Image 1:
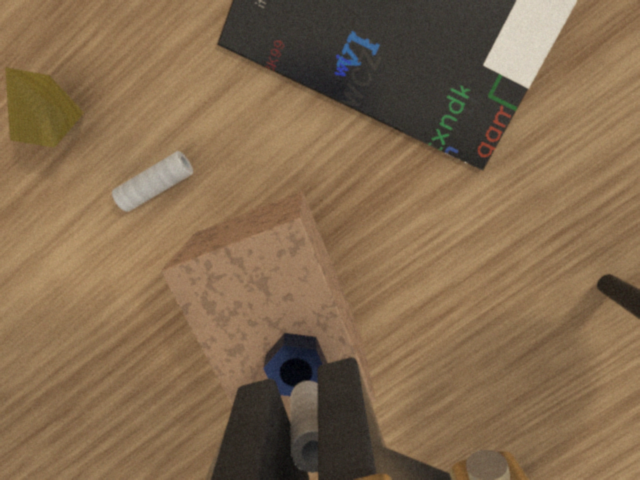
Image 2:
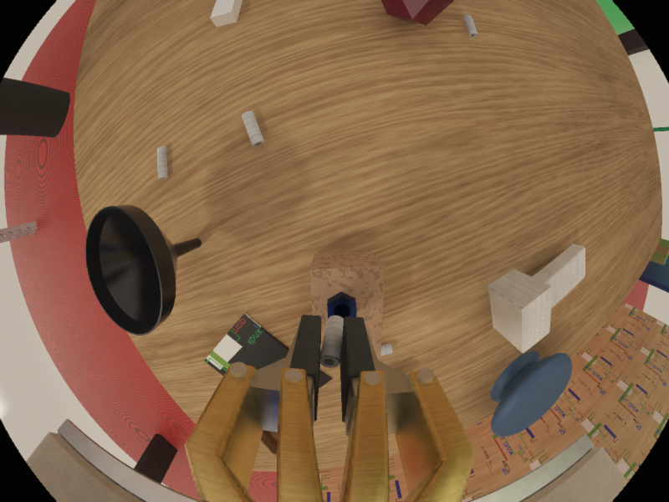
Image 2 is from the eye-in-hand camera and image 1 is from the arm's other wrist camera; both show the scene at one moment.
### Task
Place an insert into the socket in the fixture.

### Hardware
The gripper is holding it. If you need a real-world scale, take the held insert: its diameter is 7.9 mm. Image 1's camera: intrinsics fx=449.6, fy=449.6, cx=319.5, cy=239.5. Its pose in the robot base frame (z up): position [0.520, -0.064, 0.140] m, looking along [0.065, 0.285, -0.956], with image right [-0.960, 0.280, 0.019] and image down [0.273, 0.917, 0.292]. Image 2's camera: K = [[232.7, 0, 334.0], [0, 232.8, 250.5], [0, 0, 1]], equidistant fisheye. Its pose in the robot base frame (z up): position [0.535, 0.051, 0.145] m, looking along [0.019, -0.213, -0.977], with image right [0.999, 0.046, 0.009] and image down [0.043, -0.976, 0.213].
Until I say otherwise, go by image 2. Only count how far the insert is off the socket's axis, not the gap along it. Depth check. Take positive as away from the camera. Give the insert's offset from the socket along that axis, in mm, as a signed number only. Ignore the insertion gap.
-0.6
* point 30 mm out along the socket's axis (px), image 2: (345, 347)
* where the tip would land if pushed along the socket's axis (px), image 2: (335, 311)
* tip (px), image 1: (307, 397)
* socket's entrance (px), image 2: (342, 311)
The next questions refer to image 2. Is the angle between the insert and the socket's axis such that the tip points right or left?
right
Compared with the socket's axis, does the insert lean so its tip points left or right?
right
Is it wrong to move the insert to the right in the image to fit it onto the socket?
No
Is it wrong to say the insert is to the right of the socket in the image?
Yes
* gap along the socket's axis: 11.0 mm
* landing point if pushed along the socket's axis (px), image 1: (308, 370)
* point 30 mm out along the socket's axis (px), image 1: (290, 464)
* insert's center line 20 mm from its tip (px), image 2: (330, 355)
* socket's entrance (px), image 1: (295, 372)
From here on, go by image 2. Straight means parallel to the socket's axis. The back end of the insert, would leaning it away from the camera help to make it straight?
No
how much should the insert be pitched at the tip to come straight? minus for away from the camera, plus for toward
-12°
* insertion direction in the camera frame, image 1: [-0.02, -0.29, 0.96]
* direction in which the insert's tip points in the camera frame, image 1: [-0.07, -0.06, 1.00]
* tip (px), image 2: (336, 322)
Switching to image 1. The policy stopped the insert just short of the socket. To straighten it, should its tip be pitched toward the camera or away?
Its tip should be pitched toward the camera.
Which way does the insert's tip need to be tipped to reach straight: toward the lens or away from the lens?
Toward the lens, by 14°.
